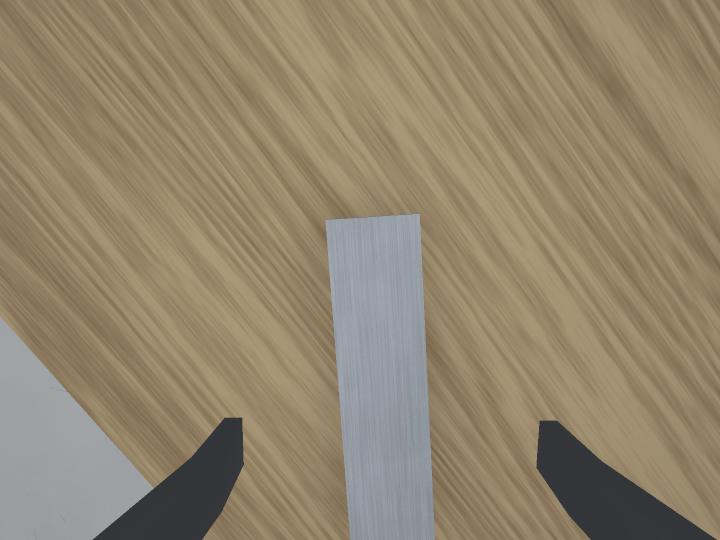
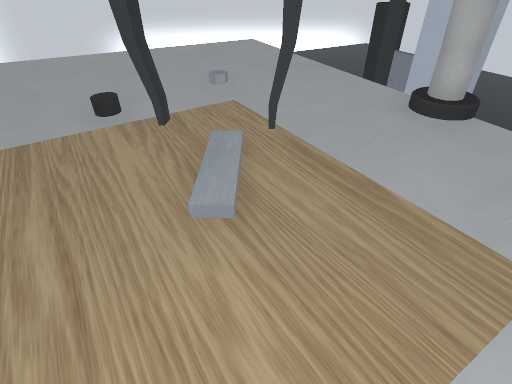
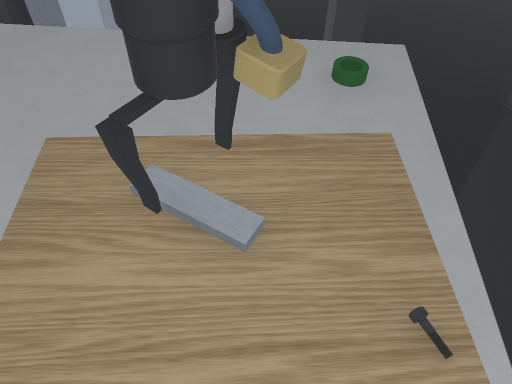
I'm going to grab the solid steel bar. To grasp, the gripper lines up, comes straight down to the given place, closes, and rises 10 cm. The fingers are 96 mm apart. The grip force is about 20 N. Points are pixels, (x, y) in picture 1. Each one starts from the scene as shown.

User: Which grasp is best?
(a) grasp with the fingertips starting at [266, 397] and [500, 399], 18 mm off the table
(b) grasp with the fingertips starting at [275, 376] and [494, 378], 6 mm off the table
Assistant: (b)

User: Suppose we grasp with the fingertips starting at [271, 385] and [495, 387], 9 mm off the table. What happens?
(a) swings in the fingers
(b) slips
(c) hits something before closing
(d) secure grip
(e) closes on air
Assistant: d

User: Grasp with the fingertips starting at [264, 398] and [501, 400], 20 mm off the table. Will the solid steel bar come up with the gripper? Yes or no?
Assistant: No

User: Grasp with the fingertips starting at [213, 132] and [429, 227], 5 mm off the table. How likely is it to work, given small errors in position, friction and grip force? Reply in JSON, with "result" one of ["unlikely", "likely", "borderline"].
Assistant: {"result": "unlikely"}

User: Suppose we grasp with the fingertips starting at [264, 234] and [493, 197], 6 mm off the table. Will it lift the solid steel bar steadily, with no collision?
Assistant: No

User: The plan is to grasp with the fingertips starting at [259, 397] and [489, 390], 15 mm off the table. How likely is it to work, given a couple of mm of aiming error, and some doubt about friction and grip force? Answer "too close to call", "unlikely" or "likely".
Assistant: too close to call

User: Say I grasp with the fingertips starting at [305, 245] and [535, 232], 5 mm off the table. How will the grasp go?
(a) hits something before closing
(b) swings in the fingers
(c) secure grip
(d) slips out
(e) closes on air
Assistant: b

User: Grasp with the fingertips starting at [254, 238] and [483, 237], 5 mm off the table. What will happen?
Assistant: It swings in the fingers, since they grip too far from its center of mass.
